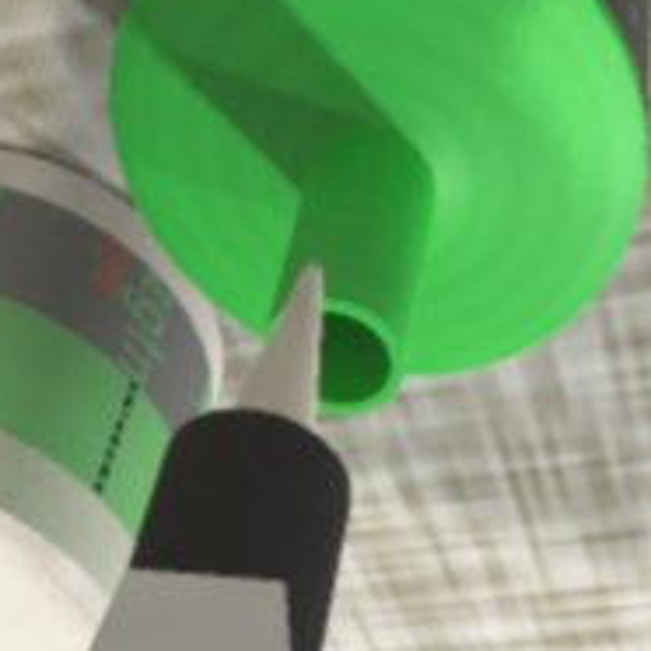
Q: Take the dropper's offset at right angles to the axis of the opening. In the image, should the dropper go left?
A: No

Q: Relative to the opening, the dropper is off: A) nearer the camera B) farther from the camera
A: A

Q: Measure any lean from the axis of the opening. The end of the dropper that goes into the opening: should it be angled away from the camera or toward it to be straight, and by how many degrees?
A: Toward the camera, 2.5°

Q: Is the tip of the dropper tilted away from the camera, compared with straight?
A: Yes
